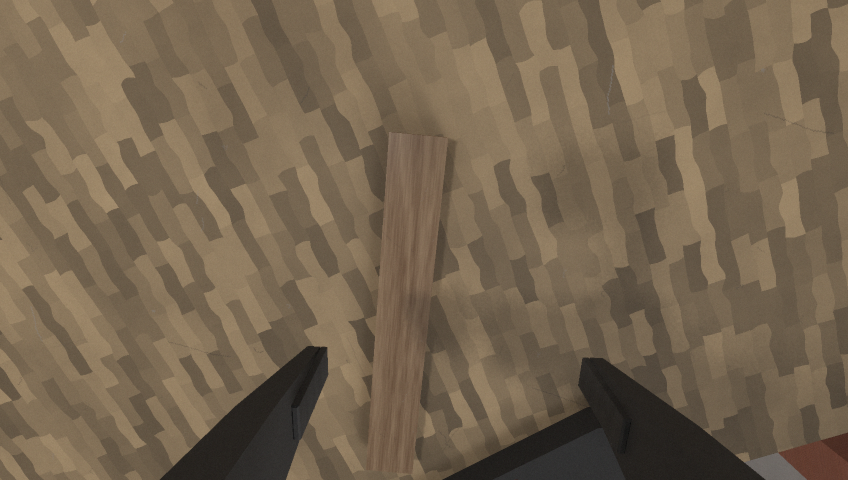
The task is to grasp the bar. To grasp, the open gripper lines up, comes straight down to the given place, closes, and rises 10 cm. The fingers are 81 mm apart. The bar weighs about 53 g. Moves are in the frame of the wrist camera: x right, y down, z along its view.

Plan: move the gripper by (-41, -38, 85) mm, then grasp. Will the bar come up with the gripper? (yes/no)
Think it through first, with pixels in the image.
Open fingertips: (290, 241) and (441, 247)
Their height above the table: 6 mm
Way in: clear.
The fingers overlap it by 10 mm from their tips.
Width at the pads: 28 mm
Once gripped, the pads press on it about 5° from head-on.
Weight: about 53 g
Center of mass: (403, 317), 41 mm horizontally from the middle of where it's gripped
The pads can hold that.
Answer: yes
